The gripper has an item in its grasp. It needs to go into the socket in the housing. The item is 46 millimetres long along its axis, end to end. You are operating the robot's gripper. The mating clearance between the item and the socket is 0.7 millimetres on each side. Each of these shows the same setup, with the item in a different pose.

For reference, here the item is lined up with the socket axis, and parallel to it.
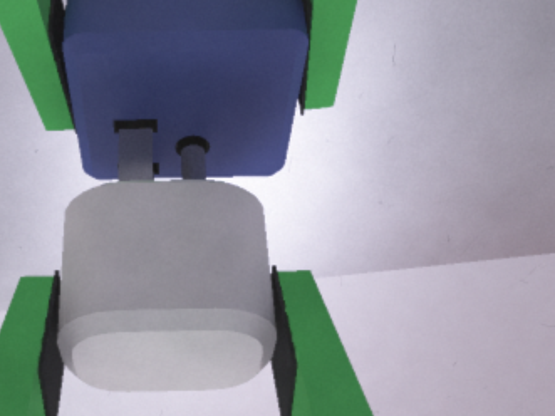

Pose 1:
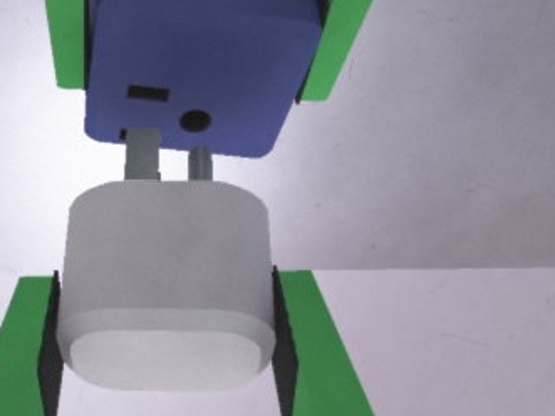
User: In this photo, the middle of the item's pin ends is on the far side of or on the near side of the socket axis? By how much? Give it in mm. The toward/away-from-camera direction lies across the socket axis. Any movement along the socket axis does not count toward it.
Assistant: 3.2 mm to the near side
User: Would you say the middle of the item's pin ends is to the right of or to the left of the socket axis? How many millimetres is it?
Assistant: 0.4 mm right
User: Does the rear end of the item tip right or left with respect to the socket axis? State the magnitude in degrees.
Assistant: 2 degrees left
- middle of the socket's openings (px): [167, 118]
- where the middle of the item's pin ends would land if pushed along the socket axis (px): [169, 107]

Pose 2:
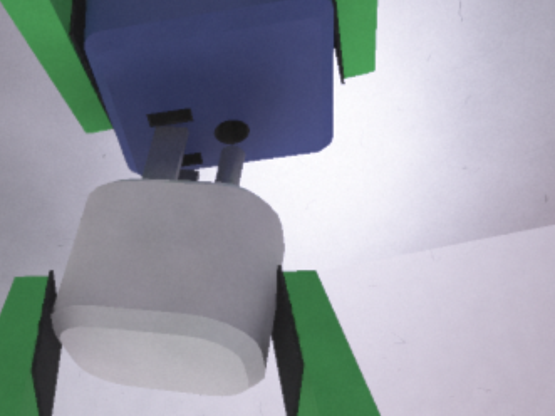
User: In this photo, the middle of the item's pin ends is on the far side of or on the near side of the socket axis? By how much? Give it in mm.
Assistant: 1.9 mm to the far side
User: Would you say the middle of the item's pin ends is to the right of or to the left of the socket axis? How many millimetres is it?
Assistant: 0.3 mm right
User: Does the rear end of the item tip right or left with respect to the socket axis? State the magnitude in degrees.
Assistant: 13 degrees left
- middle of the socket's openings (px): [201, 136]
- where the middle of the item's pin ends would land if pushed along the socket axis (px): [203, 143]

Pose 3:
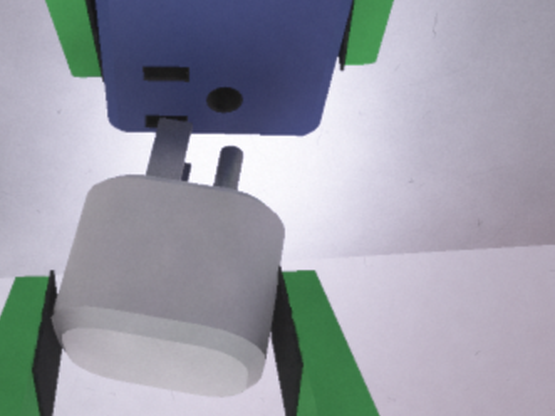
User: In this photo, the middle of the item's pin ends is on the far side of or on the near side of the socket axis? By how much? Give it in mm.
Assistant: 7.4 mm to the far side
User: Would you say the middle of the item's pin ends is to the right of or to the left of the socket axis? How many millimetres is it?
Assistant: 1.9 mm right
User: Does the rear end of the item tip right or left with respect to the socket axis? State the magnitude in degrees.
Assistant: 10 degrees left
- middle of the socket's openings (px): [193, 99]
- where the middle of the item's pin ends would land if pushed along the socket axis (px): [202, 126]
